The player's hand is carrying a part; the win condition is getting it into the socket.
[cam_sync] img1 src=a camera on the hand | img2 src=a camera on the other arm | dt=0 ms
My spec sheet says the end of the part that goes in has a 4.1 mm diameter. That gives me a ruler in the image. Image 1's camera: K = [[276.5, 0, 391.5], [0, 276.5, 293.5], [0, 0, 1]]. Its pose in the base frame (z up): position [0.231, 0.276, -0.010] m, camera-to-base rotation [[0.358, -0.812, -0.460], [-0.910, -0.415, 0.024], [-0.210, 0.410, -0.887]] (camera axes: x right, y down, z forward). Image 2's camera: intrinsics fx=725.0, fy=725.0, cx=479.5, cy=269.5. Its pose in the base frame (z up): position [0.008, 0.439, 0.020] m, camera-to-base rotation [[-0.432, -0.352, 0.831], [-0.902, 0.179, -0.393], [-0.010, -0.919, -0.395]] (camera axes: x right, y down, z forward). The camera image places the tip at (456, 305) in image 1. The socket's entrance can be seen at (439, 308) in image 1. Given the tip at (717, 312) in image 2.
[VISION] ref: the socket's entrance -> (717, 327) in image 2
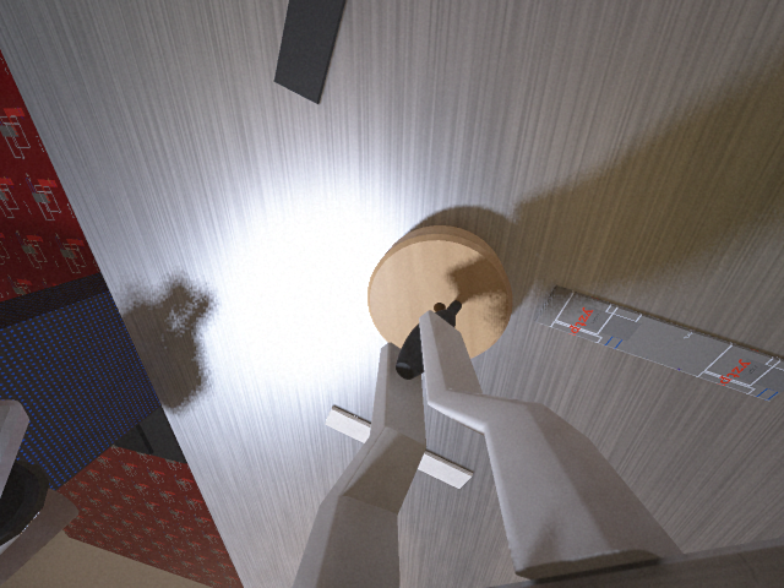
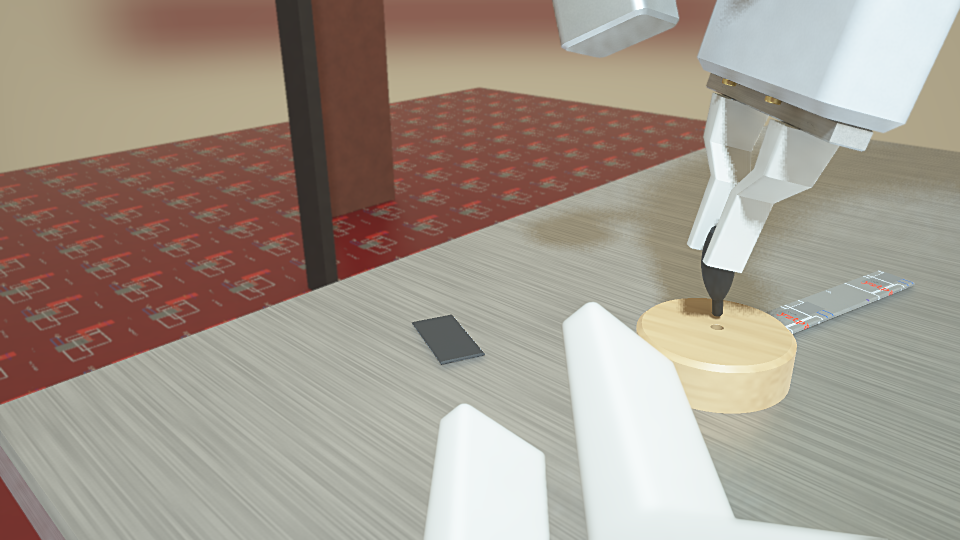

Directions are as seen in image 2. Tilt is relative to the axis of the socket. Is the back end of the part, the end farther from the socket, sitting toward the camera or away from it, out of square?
Toward the camera

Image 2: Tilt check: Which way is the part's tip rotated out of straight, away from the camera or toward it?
The tip is rotated 19.1° away from the camera.

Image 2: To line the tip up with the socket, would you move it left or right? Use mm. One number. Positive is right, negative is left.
0.6

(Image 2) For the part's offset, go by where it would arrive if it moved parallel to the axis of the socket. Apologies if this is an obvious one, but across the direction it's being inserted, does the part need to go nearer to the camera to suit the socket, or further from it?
nearer

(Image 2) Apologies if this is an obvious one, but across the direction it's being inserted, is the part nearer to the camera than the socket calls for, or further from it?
further

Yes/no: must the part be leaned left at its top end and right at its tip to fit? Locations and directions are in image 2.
no

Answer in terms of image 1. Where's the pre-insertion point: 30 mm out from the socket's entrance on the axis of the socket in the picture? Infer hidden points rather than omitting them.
(433, 355)

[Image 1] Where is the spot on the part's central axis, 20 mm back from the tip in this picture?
(434, 332)

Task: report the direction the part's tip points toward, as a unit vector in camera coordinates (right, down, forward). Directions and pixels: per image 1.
[0.52, -0.41, 0.75]

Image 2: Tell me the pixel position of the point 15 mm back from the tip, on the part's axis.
(717, 283)

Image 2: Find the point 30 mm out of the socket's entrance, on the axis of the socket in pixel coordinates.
(727, 251)

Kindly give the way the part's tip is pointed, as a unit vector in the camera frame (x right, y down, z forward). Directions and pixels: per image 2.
[0.19, 0.75, 0.63]

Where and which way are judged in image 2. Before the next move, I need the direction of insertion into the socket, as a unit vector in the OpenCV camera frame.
[0.01, 0.92, 0.39]

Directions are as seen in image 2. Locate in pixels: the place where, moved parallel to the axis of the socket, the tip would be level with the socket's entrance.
(716, 318)

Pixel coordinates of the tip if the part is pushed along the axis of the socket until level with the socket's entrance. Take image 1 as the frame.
(456, 302)

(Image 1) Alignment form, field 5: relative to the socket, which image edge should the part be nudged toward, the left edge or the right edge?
Left edge

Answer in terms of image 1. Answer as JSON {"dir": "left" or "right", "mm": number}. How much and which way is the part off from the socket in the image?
{"dir": "right", "mm": 6.2}

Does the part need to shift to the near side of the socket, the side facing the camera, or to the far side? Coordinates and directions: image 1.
far

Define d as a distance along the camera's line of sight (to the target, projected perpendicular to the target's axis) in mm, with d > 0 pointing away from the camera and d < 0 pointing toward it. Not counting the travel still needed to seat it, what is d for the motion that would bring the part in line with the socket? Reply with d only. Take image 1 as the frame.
3.0
